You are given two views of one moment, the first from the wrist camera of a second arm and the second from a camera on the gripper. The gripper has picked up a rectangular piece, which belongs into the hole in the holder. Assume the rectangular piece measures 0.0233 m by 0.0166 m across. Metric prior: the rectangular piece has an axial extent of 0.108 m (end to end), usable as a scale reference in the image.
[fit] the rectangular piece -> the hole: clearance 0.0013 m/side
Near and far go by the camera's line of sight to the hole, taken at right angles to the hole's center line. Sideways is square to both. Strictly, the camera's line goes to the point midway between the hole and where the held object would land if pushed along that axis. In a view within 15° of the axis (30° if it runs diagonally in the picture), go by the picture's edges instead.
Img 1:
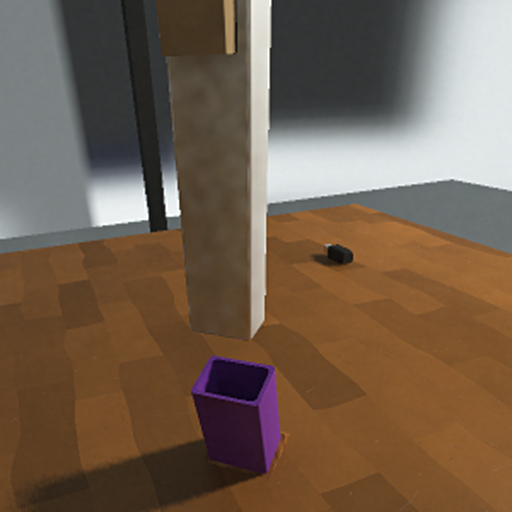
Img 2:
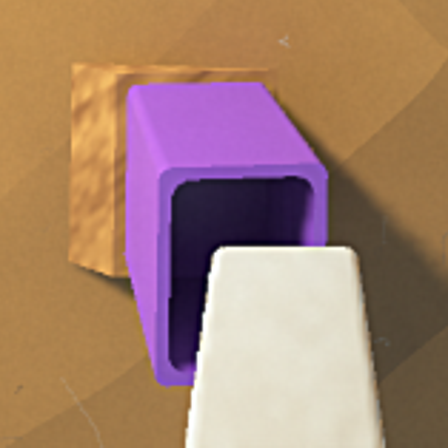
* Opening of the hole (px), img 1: (233,379)
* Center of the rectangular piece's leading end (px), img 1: (227,326)
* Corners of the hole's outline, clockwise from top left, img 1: (213,358), (270,368), (255,402), (194,390)
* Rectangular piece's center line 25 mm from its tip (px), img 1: (225,260)
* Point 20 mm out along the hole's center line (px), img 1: (226,342)
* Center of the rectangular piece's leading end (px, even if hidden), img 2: (285,345)
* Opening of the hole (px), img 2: (241,274)
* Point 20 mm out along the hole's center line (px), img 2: (268,332)
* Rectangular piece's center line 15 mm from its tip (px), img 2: (285,396)
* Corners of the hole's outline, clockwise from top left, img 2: (171,180), (315,175), (311,366), (167,374)
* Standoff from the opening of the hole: 28.3 mm
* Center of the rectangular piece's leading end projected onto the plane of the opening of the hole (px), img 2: (245,260)
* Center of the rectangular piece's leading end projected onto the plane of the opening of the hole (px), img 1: (236,380)
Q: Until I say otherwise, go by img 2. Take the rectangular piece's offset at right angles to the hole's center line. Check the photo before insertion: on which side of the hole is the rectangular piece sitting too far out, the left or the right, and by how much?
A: The right, 1.2 mm
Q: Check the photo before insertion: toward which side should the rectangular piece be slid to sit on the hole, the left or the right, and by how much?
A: The left, 1.2 mm
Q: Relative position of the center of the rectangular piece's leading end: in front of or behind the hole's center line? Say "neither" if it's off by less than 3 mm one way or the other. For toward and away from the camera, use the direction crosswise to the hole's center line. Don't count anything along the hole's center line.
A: neither
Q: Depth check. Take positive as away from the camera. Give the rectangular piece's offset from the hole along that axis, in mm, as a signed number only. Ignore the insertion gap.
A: -1.4
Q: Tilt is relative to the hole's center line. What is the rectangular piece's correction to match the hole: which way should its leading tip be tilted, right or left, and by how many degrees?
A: Left, 9 degrees
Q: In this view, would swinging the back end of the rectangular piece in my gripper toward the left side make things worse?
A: Yes
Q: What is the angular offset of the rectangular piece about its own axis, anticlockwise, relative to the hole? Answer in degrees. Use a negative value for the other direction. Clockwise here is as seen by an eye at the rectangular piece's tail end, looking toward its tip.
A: +1
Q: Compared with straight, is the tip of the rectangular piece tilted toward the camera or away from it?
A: The tip is tilted 6° away from the camera.
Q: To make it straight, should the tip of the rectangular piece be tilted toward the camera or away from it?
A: The tip should be tilted 6° toward the camera.
